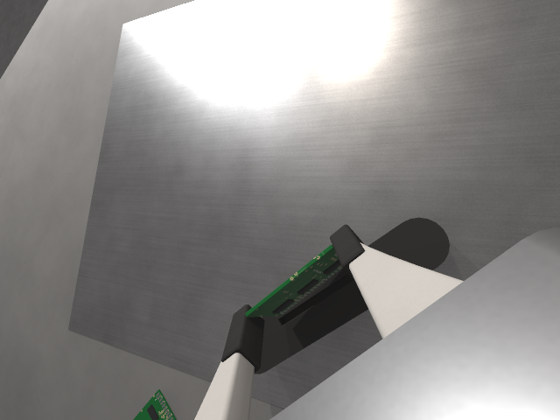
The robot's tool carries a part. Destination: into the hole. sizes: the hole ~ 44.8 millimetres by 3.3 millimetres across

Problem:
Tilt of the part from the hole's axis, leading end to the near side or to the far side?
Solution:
far side
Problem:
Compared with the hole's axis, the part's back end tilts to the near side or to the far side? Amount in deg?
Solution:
3 degrees to the near side
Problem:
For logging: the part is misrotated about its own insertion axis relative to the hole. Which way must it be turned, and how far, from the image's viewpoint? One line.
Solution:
clockwise 5 degrees
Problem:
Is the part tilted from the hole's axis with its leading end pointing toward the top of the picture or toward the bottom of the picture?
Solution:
down
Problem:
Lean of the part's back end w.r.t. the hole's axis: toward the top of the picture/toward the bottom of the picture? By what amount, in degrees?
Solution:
7 degrees up
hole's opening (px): [316, 298]
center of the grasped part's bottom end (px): [315, 286]
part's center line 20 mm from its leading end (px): [299, 283]
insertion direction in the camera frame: [0.44, 0.15, 0.88]
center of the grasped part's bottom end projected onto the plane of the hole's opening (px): [316, 286]
